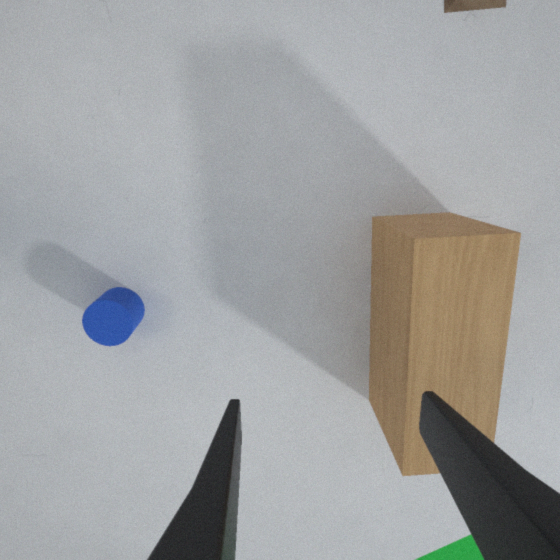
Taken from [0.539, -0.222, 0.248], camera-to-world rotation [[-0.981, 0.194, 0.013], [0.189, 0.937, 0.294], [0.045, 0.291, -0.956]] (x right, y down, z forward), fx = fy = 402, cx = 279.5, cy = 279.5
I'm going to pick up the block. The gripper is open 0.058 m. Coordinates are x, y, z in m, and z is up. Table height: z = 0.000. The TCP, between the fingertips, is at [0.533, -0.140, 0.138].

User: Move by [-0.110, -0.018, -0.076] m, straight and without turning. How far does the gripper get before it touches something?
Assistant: About 0.117 m

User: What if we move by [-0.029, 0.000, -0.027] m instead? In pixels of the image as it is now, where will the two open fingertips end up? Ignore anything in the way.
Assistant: [319, 359] and [467, 354]

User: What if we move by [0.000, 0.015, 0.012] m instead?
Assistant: [250, 486] and [439, 477]

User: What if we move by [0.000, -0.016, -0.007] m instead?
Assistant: [231, 363] and [407, 356]

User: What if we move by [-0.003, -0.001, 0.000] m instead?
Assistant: [251, 414] and [430, 406]
